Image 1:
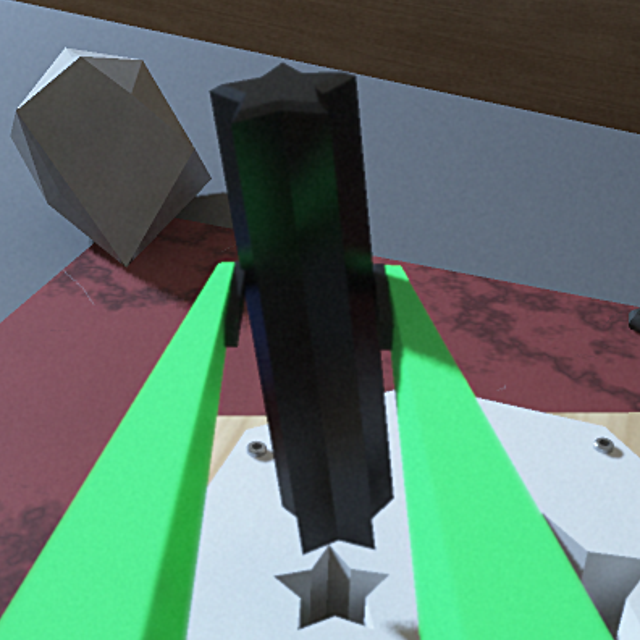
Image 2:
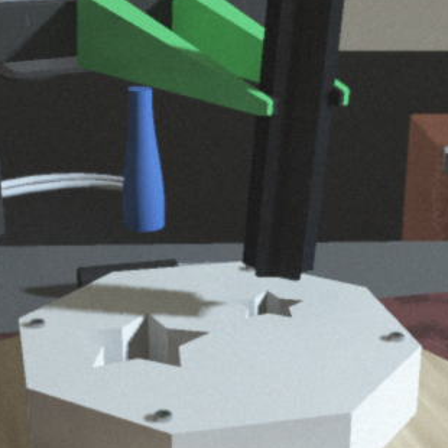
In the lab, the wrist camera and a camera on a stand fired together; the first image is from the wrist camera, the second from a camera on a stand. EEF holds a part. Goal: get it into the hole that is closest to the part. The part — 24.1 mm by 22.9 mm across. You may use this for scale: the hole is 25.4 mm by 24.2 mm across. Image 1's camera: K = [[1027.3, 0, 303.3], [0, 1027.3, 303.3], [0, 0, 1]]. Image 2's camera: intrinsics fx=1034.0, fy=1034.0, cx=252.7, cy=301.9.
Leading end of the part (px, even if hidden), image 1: [338, 520]
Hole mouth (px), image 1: [332, 589]
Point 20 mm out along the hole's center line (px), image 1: [335, 520]
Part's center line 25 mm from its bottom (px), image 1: [326, 430]
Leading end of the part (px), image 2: [277, 272]
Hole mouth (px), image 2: [268, 305]
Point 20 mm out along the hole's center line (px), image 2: [268, 250]
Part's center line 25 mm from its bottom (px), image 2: [285, 199]
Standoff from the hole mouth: 14.1 mm
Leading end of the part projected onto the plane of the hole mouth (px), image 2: [276, 311]
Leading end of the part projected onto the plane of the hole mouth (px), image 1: [336, 567]
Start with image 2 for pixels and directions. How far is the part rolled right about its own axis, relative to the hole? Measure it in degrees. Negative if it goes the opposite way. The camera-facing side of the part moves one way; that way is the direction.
-3
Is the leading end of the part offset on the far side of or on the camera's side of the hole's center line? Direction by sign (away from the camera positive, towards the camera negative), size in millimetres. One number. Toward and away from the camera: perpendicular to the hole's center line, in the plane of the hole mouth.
-5.6
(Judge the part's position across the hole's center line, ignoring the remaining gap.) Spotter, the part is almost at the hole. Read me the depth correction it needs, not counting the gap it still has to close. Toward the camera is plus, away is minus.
-5.6 mm
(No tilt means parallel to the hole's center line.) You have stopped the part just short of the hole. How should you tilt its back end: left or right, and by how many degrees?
Left, 5°
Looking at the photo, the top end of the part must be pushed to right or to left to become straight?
left
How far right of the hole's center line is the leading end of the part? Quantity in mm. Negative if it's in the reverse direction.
2.9
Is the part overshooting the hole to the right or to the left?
right
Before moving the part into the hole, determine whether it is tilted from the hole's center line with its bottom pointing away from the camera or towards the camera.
Towards
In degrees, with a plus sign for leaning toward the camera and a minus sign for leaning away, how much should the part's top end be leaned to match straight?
+6°
